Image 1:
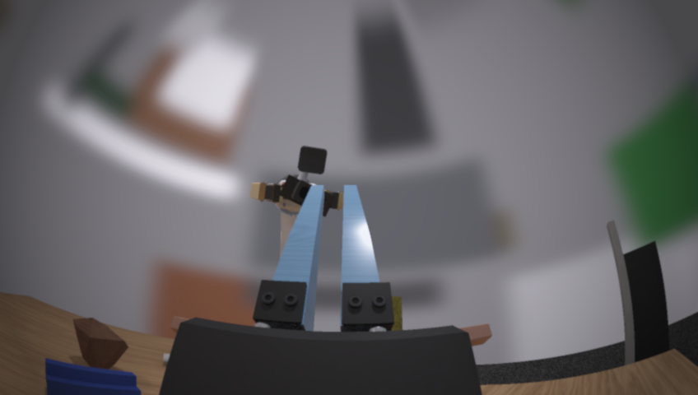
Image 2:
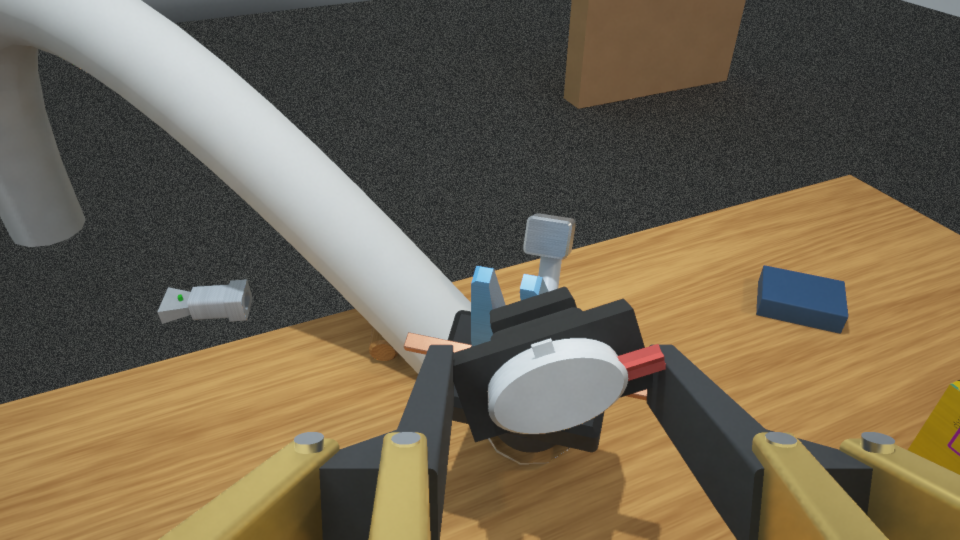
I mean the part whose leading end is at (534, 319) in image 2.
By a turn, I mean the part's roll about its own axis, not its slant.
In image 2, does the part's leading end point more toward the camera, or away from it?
Away

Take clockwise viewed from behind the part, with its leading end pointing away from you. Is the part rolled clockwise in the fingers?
No

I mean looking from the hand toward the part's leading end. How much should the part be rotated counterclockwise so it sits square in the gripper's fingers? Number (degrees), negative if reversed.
-18
